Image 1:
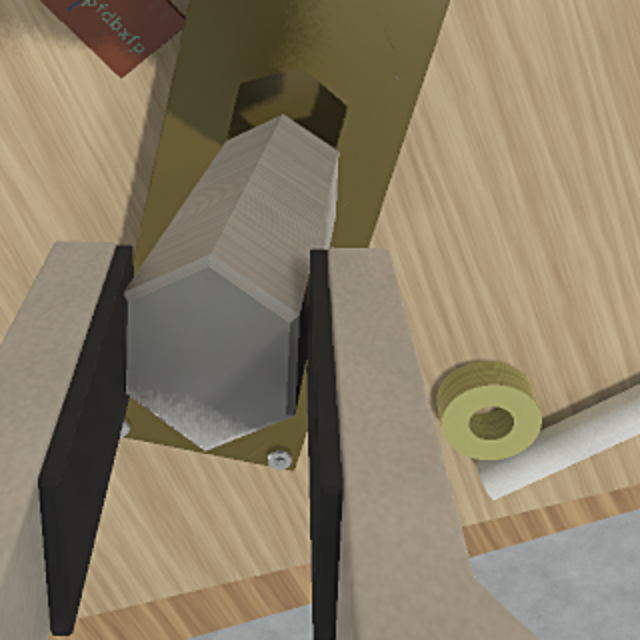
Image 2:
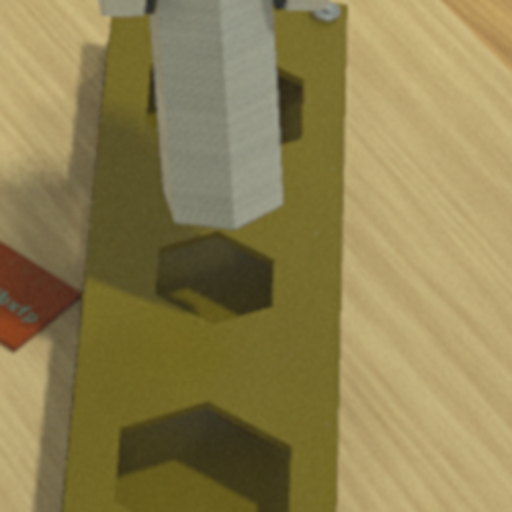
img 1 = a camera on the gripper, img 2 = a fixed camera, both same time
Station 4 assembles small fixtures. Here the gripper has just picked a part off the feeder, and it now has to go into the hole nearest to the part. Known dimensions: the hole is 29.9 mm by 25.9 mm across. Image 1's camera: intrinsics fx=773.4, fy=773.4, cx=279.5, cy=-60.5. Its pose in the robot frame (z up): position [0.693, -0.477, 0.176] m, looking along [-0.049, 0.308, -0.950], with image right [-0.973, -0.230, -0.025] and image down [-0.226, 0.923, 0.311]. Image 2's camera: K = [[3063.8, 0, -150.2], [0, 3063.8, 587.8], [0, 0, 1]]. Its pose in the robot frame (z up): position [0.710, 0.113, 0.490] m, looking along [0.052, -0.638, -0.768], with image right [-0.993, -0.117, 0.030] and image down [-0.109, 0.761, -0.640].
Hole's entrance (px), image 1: (287, 122)
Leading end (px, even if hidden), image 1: (281, 176)
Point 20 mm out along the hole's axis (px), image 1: (285, 173)
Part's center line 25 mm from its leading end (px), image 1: (259, 229)
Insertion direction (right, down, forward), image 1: [0.02, -0.31, 0.95]
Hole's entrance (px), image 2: (215, 277)
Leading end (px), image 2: (223, 201)
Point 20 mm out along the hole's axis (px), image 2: (226, 210)
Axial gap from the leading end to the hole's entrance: 22.1 mm
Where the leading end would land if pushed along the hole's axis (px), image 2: (210, 274)
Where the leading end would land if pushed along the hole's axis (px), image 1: (283, 119)
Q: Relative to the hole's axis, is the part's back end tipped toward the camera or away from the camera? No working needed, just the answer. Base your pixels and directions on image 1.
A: Toward
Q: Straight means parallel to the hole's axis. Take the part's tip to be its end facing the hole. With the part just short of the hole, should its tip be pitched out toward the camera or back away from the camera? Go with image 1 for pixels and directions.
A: Out toward the camera
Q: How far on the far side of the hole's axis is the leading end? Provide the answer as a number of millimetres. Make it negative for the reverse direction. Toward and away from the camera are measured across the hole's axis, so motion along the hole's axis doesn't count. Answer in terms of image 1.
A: -0.7
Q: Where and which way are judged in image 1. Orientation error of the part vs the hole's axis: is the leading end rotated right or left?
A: Right
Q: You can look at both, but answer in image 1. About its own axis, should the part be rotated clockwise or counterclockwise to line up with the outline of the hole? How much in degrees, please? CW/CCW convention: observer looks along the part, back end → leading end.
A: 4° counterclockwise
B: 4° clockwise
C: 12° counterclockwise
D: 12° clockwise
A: D
